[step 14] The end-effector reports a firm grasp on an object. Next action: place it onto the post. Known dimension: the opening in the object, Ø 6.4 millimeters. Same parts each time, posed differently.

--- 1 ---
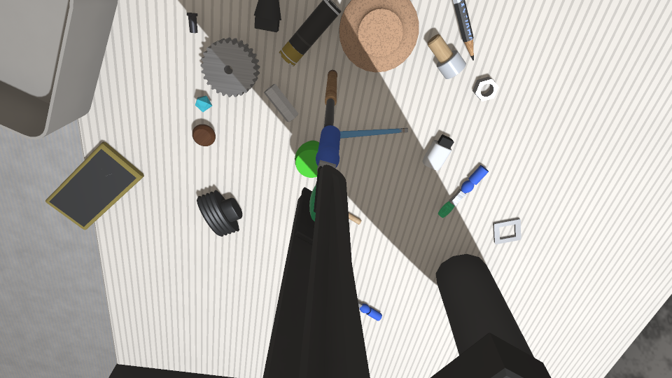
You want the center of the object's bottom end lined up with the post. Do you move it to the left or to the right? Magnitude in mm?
1.5 mm left
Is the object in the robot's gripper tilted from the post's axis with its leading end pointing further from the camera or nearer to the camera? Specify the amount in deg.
8° nearer
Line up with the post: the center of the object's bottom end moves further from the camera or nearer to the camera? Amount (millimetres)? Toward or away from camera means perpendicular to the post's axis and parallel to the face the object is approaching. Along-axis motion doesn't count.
3.6 mm further
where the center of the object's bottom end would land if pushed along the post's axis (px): [331, 123]

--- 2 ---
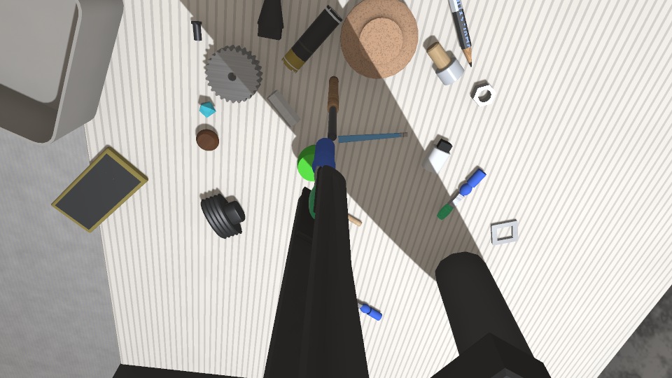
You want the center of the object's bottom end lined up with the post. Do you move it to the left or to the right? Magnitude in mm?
3.9 mm right
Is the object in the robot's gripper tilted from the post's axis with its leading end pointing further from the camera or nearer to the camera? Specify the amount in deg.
0°
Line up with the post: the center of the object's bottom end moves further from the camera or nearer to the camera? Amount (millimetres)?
3.2 mm further
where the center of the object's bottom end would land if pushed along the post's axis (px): [326, 132]

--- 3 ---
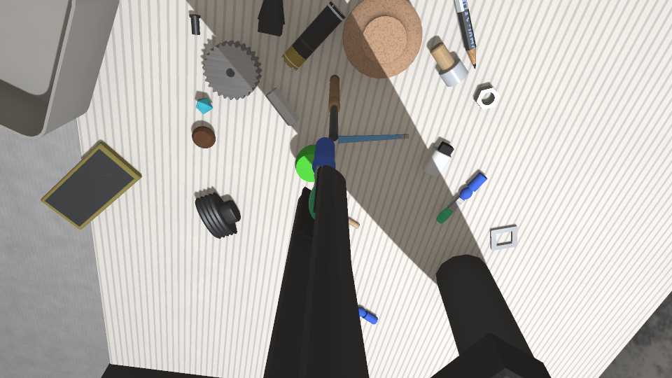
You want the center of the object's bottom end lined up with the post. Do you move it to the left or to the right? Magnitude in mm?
4.7 mm right
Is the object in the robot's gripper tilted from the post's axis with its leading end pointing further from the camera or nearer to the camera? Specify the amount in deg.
0°
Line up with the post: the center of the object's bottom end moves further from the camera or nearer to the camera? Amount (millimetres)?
0.5 mm further
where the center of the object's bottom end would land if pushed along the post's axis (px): [325, 136]

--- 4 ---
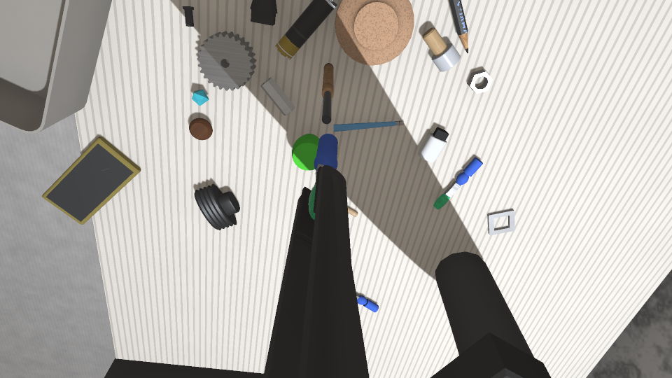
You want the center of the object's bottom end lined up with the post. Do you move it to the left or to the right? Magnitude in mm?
1.5 mm left
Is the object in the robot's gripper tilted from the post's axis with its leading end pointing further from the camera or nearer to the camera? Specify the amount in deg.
2° nearer
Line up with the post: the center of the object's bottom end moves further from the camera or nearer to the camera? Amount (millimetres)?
5.0 mm nearer
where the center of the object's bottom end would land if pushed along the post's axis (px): [328, 127]

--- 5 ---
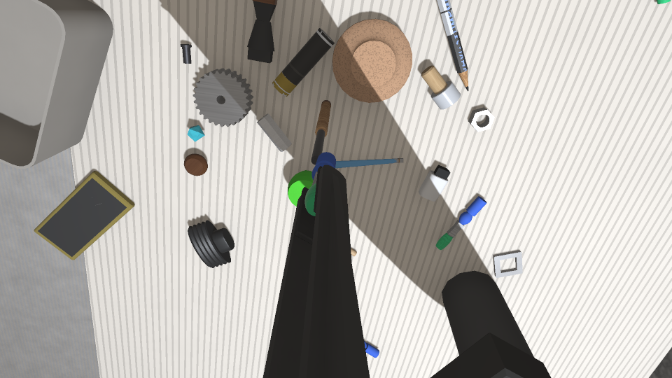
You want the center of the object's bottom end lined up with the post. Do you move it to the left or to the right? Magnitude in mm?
6.4 mm left
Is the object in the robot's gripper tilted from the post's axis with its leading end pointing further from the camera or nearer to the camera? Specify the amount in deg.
5° further
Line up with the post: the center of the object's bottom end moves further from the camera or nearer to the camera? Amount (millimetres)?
1.8 mm further
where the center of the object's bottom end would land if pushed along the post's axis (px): [326, 159]

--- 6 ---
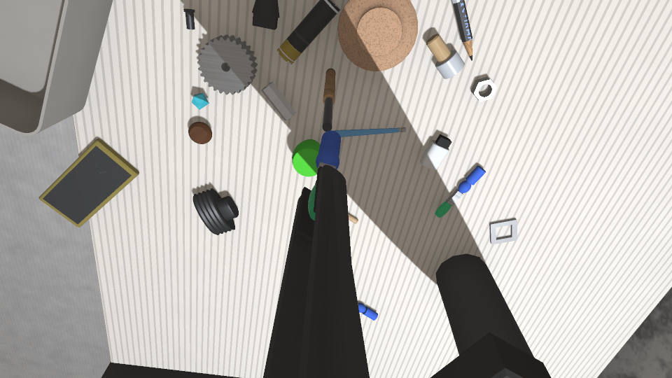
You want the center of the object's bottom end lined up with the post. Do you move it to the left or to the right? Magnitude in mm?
2.8 mm left
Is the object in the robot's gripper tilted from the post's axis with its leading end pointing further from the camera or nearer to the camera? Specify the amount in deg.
4° nearer
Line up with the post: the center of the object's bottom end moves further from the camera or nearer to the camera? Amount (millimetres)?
0.6 mm nearer
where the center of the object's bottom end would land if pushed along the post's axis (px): [331, 129]

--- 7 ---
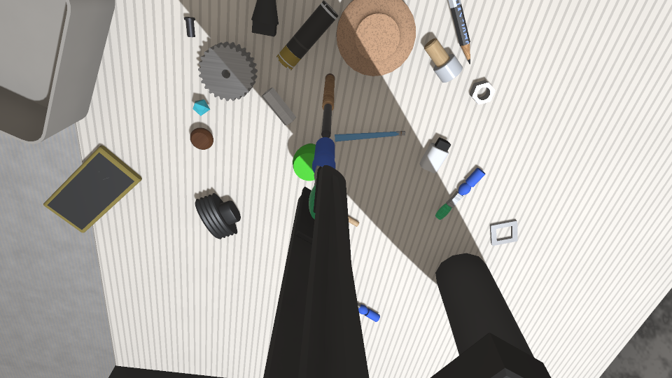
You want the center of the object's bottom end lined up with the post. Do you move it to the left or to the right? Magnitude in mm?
0.0 mm
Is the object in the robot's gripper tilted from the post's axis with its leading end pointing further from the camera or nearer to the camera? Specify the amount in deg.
0°
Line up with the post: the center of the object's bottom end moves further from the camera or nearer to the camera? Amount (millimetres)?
0.0 mm
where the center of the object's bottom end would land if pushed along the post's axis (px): [326, 135]

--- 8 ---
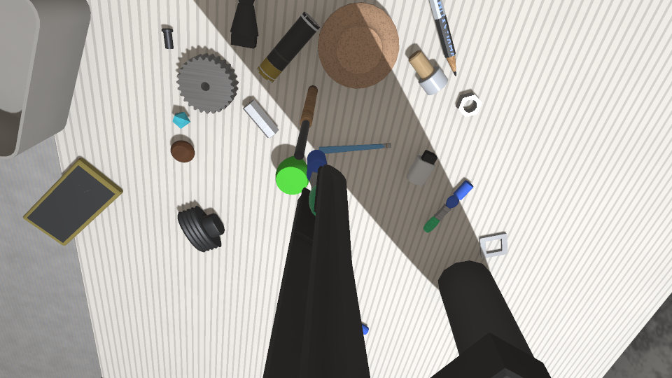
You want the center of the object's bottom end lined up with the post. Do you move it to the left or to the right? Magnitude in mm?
10.7 mm left
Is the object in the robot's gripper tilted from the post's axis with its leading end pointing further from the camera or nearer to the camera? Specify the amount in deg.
8° further
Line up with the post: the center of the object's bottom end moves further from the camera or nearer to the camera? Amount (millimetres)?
2.1 mm further
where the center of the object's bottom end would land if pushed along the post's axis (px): [316, 156]
